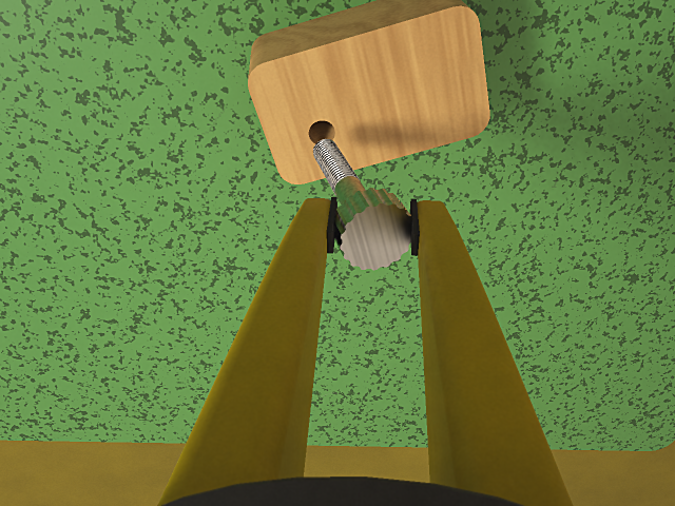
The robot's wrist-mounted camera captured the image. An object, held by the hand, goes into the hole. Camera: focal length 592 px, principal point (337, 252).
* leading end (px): (324, 150)
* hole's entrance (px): (321, 133)
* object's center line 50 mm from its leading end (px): (375, 233)
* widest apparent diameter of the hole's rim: 27 px
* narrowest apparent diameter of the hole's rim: 25 px
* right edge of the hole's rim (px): (335, 131)
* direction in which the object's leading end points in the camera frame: [-0.27, -0.55, 0.79]
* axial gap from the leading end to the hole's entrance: 14 mm
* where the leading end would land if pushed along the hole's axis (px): (321, 131)
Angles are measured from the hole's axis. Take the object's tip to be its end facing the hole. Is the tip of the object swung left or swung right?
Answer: It's swung left.
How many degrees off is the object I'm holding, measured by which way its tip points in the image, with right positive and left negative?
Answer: -10°
